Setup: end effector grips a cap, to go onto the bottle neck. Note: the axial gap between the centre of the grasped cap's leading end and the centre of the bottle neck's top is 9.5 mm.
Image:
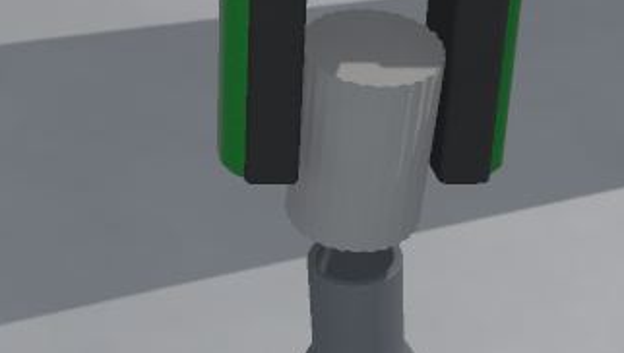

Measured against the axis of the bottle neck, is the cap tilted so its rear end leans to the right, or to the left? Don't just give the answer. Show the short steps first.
Bottom at [352, 210]
20 mm back along its center line: [365, 103]
If it were straight, that would be at [348, 104]
The difference has a component of 17.2 px to the right
At about 6.59 px/mm, that's 17.2 / 6.59 = 2.6 mm
Its rear end leans asin(2.6 / 20) = 7° that way, so its bottom points to the left
Final answer: Right
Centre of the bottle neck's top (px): [354, 256]
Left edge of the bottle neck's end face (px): [306, 258]
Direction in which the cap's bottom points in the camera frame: [-0.09, 0.70, 0.71]
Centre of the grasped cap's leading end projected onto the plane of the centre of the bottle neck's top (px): [354, 256]
